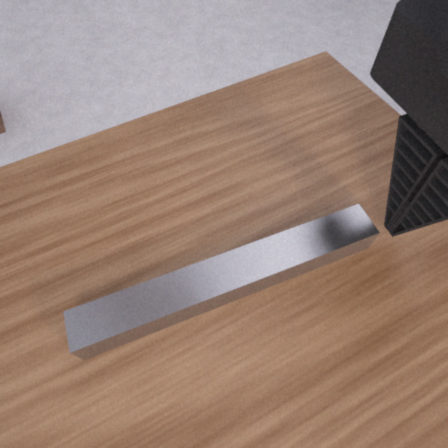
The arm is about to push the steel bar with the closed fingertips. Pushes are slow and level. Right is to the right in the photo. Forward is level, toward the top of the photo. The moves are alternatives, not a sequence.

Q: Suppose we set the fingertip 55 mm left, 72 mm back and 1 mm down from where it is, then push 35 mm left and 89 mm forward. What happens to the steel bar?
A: It slides, and turns counterclockwise by about 35° (seen from above).

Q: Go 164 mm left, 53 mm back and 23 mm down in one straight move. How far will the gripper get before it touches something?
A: About 10 mm

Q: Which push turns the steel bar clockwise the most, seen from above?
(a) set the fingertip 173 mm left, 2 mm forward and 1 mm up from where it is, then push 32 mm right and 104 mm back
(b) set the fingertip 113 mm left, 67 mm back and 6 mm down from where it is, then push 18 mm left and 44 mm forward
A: (b)

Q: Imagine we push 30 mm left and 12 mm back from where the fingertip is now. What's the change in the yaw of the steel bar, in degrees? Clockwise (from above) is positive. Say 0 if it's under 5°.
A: 0

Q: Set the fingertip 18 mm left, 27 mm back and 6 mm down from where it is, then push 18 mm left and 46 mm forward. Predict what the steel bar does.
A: It slides, and turns counterclockwise by about 20° (seen from above).

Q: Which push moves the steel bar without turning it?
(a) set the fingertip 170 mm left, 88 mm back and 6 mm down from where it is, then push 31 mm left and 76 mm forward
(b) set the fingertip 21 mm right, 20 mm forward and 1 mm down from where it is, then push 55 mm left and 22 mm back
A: (b)
